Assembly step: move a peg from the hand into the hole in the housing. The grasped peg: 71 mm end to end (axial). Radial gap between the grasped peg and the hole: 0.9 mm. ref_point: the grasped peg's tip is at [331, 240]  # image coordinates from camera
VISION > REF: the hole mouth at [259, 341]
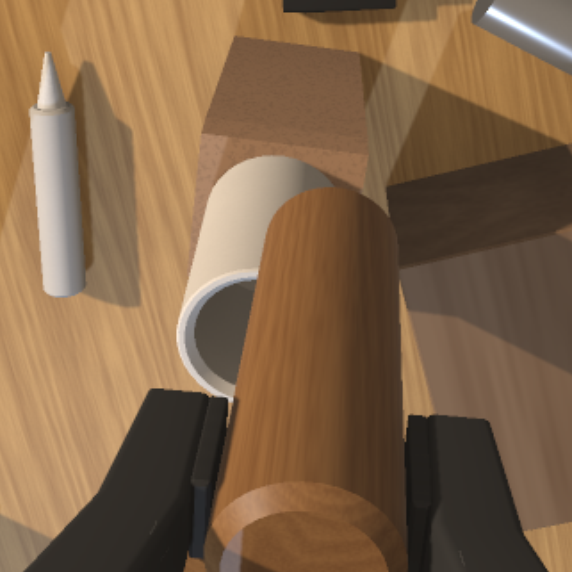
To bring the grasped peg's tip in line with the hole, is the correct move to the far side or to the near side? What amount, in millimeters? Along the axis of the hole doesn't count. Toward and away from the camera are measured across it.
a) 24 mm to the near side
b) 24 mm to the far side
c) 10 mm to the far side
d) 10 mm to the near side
b
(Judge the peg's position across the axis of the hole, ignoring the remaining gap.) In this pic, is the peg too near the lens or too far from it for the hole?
Too near
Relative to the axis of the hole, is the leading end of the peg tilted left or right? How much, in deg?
2° right
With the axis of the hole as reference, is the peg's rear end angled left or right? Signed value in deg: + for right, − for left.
-2
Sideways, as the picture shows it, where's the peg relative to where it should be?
Too far right
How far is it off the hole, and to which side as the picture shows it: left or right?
11 mm to the right
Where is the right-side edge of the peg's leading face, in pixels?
[385, 245]
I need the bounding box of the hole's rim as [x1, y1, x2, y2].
[193, 284, 326, 395]
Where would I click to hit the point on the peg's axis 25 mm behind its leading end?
[324, 326]
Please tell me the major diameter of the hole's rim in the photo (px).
133
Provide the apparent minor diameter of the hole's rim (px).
110
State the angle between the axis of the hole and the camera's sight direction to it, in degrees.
36
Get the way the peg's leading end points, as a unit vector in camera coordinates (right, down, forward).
[0.07, -0.37, 0.92]
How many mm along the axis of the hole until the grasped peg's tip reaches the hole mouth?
3 mm
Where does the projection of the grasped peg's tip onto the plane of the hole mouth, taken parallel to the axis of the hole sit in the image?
[332, 230]
